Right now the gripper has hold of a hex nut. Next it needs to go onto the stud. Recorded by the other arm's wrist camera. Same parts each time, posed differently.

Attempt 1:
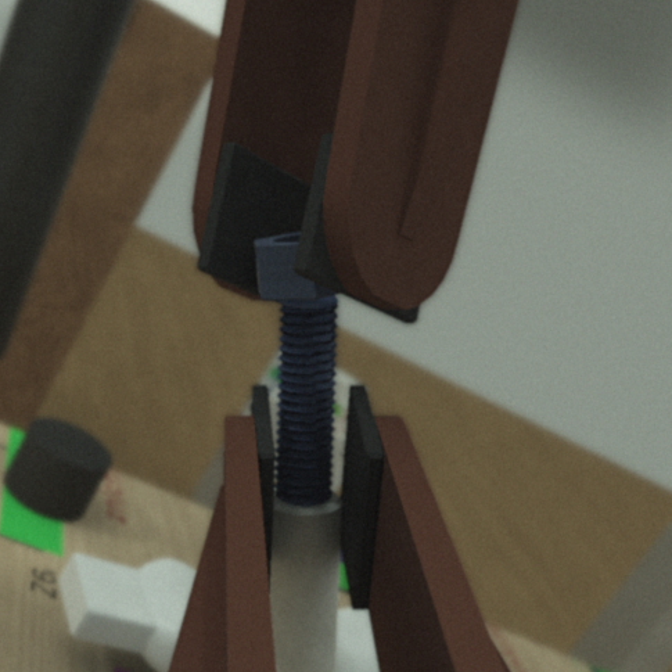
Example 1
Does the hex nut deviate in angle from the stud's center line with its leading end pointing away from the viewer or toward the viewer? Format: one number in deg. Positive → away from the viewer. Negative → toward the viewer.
-1
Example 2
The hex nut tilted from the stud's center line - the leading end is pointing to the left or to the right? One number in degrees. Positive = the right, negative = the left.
6
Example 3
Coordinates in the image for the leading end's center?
(310, 290)

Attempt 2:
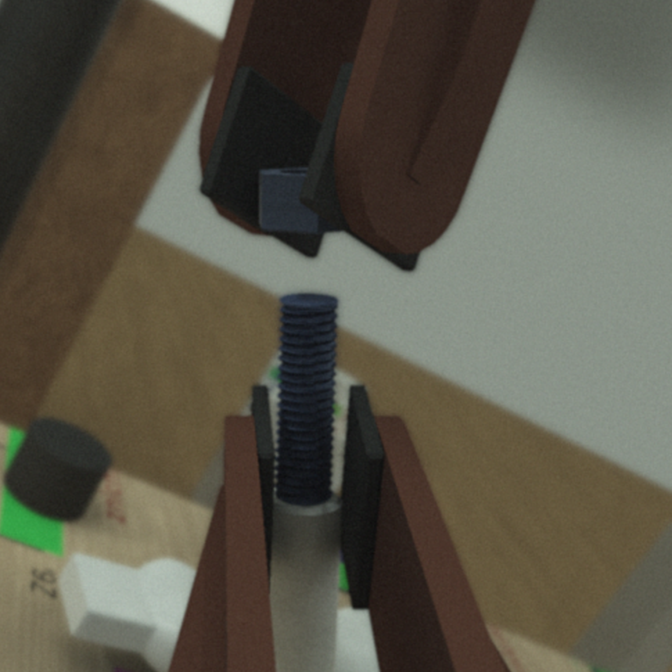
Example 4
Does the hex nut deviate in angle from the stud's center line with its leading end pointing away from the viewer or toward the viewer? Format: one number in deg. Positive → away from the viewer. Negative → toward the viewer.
0
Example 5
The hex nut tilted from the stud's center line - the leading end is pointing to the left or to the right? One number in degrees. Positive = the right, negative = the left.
0
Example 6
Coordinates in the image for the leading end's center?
(311, 227)

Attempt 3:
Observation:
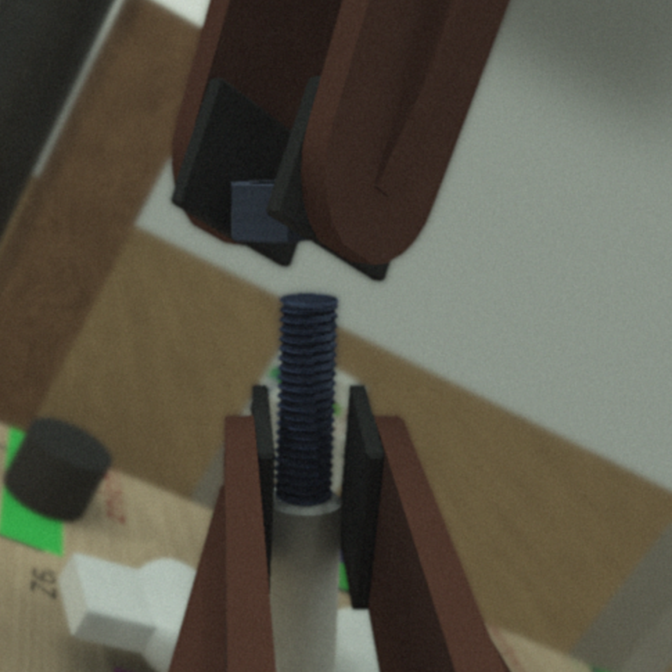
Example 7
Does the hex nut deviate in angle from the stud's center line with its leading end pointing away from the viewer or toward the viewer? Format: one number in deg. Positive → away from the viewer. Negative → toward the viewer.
-1
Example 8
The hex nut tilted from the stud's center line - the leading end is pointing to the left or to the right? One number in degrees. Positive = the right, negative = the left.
1
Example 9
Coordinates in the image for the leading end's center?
(282, 237)

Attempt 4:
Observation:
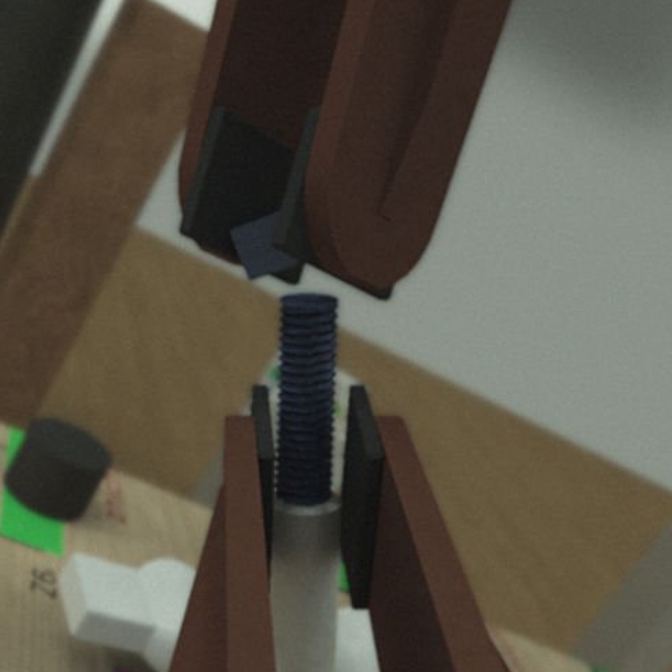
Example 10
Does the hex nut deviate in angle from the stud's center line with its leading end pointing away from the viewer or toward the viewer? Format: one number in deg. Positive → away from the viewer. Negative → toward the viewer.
-6
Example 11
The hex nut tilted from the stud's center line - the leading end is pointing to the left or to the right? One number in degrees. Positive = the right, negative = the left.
22
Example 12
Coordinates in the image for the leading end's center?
(295, 262)

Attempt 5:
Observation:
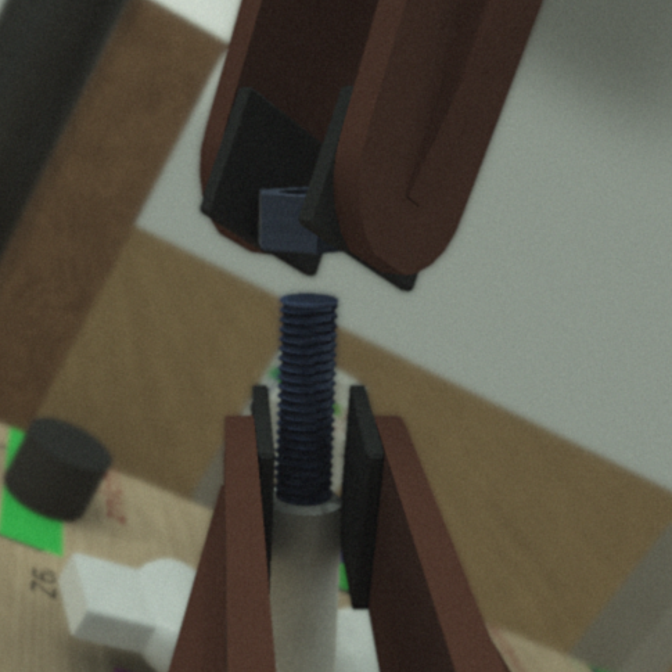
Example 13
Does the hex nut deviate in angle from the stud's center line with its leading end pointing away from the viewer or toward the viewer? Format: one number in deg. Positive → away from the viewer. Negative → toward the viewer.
0
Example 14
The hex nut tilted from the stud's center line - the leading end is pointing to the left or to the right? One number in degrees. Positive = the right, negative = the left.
0
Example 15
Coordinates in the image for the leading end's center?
(310, 246)

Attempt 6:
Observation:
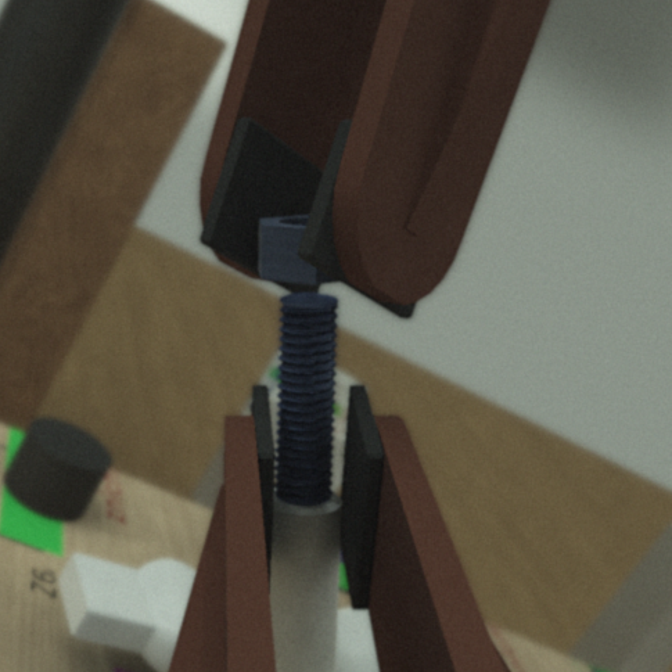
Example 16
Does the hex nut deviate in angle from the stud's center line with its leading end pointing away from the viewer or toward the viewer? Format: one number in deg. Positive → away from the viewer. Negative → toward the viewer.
0
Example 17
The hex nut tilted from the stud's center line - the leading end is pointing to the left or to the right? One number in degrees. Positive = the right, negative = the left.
0
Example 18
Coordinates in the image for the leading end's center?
(309, 275)

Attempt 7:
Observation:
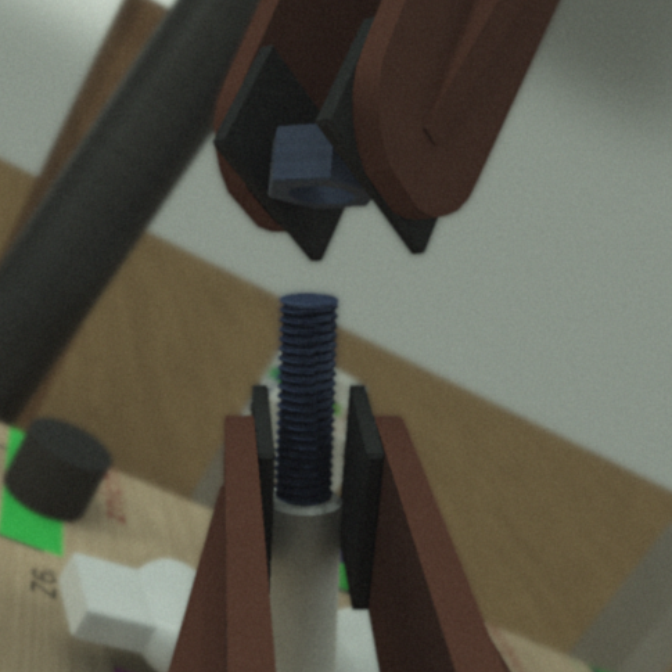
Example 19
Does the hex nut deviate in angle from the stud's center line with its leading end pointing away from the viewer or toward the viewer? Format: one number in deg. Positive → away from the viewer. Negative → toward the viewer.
-20
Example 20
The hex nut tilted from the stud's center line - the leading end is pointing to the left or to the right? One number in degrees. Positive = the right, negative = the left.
-4
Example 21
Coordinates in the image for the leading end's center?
(321, 195)

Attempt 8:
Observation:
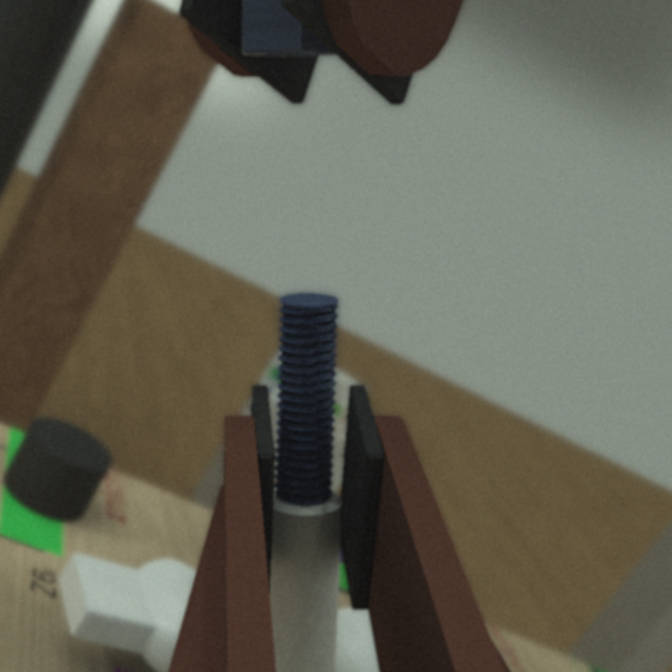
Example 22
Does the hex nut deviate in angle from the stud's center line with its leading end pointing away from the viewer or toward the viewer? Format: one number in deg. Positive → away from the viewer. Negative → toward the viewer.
0
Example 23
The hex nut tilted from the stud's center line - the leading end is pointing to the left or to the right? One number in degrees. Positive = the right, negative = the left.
0
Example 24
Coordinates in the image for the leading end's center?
(295, 54)
